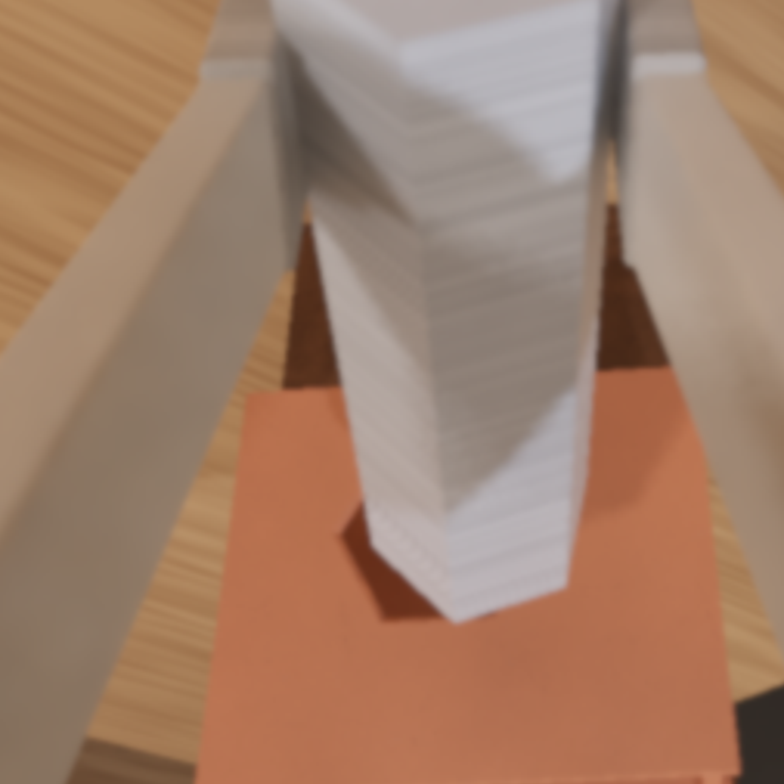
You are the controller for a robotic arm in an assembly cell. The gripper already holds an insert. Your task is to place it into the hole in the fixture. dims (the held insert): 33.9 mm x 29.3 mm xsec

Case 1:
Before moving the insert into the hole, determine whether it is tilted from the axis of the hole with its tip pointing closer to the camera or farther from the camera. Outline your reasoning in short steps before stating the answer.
If it were straight, the insert would be seen about 27° from end-on
It's seen about 24° from end-on
Its back end leans 27 - 24 = 3° closer to the camera, so its tip points farther from the camera
Answer: farther
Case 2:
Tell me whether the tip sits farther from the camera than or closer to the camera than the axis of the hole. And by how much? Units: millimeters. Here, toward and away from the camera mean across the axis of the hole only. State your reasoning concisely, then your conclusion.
Tip at [481, 513], hole at [440, 525]
Gap along the axis ≈ 21.5 mm
Pushed straight in, it lands at [495, 574]
Its miss has a component of 61.9 px closer to the camera
Scale that way ≈ 5.74 px/mm
Offset = 61.9 / 5.74 = 10.8 mm
Answer: closer, 10.8 mm
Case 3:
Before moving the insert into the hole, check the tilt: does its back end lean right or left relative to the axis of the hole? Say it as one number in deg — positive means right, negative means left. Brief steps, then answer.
Tip at [481, 513]
50 mm back along its center line: [473, 346]
If it were straight, that would be at [441, 331]
The difference has a component of 27.4 px right
At about 7.88 px/mm, that's 27.4 / 7.88 = 3.5 mm
Its back end leans asin(3.5 / 50) = 4° that way, so its tip points left
Answer: 4
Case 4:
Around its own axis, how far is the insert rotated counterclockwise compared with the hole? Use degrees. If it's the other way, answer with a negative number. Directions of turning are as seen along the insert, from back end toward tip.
17
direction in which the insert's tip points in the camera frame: [-0.01, 0.67, 0.74]
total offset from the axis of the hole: 12.8 mm
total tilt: 5 degrees
